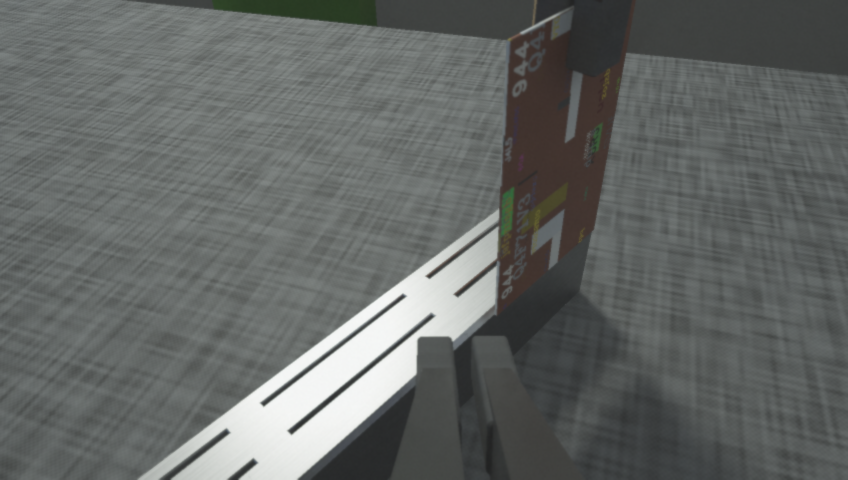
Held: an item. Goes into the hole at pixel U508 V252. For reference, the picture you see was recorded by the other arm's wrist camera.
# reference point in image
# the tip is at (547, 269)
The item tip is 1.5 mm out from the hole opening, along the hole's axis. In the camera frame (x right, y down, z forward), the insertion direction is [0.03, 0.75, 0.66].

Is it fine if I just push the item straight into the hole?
Not yet. Shift the item 13.6 mm left and 7.6 mm to the far side. Then push it straight in.
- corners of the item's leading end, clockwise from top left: (497, 312), (589, 230), (591, 231), (499, 313)
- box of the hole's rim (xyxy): [456, 215, 553, 295]
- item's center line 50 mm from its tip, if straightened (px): (568, 137)
